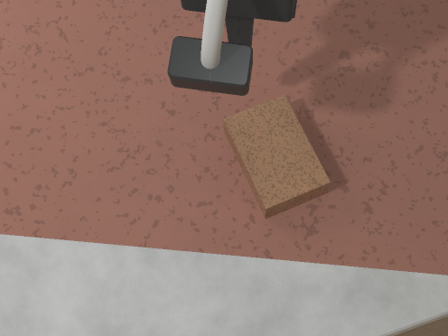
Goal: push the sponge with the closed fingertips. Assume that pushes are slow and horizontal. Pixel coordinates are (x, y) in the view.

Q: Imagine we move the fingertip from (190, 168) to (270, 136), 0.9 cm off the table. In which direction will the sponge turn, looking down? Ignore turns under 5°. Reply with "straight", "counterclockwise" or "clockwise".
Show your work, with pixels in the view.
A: In the view, it goes mostly right.
The center of mass is at (275, 156).
The push's line passes above the center of mass.
Pushing right, above the center of mass, turns it clockwise.
Answer: clockwise
